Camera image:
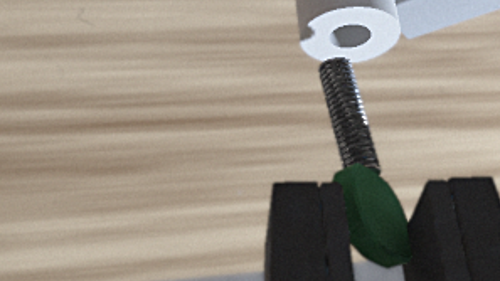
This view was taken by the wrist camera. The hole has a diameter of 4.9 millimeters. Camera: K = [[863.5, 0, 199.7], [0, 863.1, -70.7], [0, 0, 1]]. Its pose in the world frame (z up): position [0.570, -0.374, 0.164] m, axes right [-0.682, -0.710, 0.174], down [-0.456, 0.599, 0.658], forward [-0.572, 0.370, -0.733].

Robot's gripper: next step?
Tilt the gripped object's tail end 6° left and 2° toward the camera, pivoting on its tip. Move the gripped object 2.2 mm right. Then guide it straight in.
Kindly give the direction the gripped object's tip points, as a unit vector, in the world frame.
[0.07, -0.13, -0.99]
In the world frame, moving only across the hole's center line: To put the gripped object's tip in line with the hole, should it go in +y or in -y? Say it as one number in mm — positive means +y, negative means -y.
-1.7
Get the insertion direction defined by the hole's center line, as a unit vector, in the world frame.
[-0.01, -0.19, -0.98]
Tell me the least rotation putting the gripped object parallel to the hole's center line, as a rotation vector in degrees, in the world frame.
[-4, 5, -1]
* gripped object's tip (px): (334, 65)
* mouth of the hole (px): (350, 36)
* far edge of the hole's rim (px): (351, 47)
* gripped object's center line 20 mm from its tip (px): (381, 242)
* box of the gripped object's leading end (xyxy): [316, 56, 351, 74]
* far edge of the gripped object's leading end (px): (335, 74)
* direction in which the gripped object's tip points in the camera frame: [-0.13, -0.76, 0.63]
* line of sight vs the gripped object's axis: 61°
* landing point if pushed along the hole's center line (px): (330, 37)
